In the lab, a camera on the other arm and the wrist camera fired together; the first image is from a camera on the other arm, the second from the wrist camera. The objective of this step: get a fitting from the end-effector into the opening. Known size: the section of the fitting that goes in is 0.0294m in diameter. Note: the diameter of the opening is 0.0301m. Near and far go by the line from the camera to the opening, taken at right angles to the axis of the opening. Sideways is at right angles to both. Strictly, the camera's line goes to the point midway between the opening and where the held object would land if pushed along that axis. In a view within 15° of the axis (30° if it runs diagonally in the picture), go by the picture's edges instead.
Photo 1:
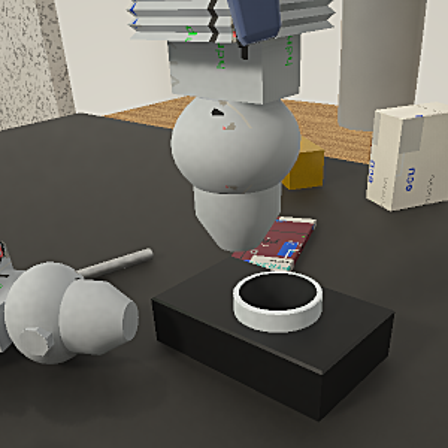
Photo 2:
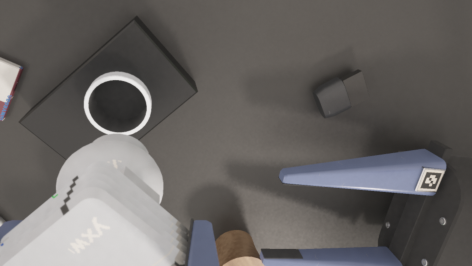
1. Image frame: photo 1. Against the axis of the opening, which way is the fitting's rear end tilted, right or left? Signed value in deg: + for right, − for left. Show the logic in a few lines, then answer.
Tip at (239, 242)
50 mm back along its center line: (233, 89)
If it were straight, that would be at (233, 89)
The difference has a component of 0.0 px right
At about 3.29 px/mm, that's 0.0 / 3.29 = 0.0 mm
Its rear end leans asin(0.0 / 50) = 0° that way
Answer: 0
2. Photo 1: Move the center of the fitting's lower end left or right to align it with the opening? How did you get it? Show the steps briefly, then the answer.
Tip at (239, 242), opening at (277, 290)
Gap along the axis ≈ 22.6 mm
Pushed straight in, it lands at (241, 298)
Its miss has a component of 36.5 px left
Scale that way ≈ 2.61 px/mm
Offset = 36.5 / 2.61 = 14.0 mm
Answer: Right
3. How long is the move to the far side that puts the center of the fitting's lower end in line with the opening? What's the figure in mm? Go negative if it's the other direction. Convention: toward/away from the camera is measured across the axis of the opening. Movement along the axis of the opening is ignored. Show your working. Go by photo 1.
Photo 1: tip at (239, 242), opening at (277, 290)
Photo 2: tip at (120, 150), opening at (118, 107)
Let g be the gap along the axis, d the offset away from photo 1's camera, and s the offset to the right in photo 1
s ≈ -14.0 mm
In photo 1 it looks 17.1 mm out along the axis: 0.88 g + 0.48 d + 0.02 s = 17.1
In photo 2 it looks 7.5 mm across the axis (right is positive): -0.98 d - 0.17 s = 7.5
Solving: g = 22.6 mm, d = -5.2 mm
Answer: 5.2
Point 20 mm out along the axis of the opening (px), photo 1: (278, 242)
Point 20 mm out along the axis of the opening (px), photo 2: (113, 121)
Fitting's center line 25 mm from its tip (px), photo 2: (114, 176)
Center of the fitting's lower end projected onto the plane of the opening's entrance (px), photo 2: (124, 132)
